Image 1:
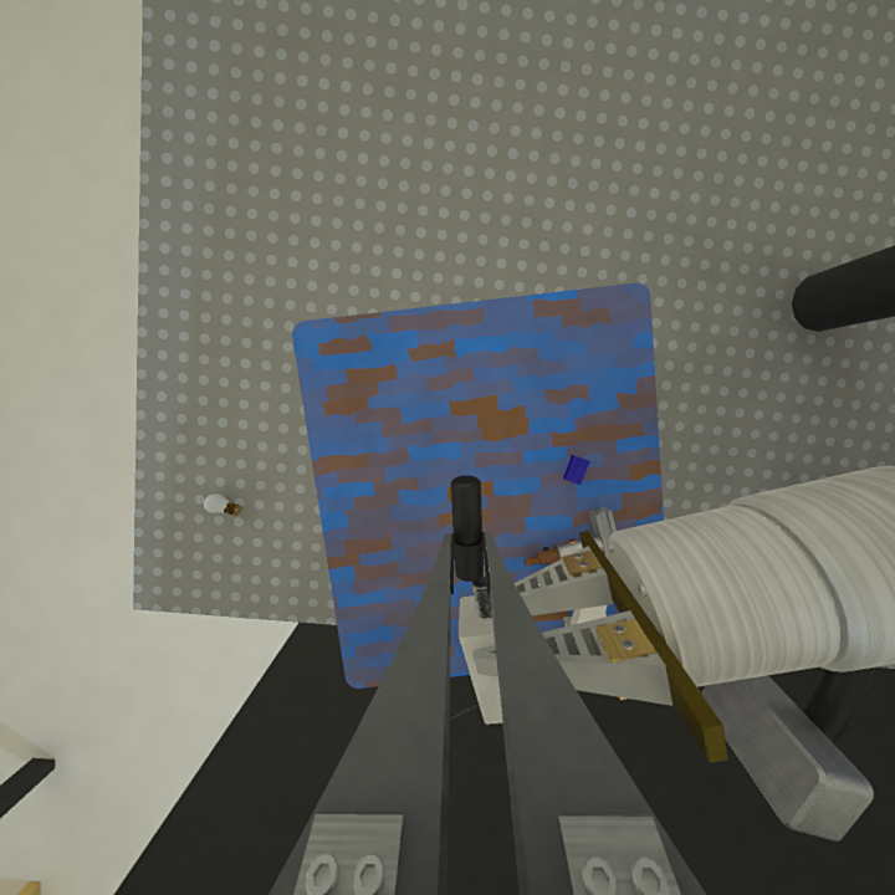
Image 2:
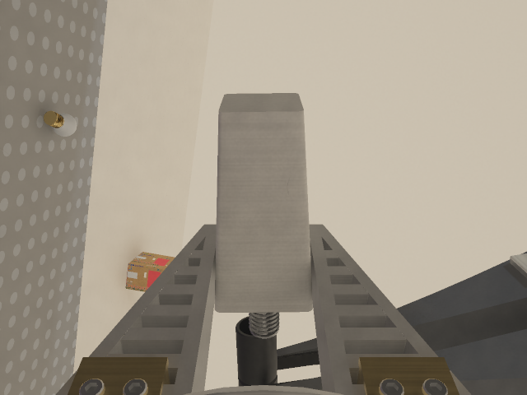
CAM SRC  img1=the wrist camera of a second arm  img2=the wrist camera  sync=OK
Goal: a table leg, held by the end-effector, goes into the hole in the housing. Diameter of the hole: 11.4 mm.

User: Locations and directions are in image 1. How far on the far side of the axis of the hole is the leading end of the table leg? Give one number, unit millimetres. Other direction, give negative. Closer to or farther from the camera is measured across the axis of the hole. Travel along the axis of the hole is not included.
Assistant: -3.0
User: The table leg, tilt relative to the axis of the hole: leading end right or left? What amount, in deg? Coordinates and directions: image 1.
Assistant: Left, 7 degrees
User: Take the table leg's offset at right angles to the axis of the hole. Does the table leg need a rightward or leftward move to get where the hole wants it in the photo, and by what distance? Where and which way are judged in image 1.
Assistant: Leftward, 5.8 mm
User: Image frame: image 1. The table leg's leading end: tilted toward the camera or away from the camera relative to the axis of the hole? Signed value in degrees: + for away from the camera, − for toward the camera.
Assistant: 1
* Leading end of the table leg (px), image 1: [481, 581]
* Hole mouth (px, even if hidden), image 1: [469, 573]
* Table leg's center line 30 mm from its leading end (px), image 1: [490, 633]
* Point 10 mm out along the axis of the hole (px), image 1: [470, 591]
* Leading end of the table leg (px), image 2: [264, 328]
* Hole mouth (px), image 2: [255, 325]
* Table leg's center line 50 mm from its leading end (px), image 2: [262, 187]
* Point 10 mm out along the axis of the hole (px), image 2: [254, 299]
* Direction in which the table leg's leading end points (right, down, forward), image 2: [0.01, 0.91, 0.42]
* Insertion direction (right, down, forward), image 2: [0.03, 0.95, 0.30]
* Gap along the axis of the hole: 2.5 mm
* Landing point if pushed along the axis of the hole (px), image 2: [264, 335]
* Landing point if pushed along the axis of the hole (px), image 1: [481, 577]
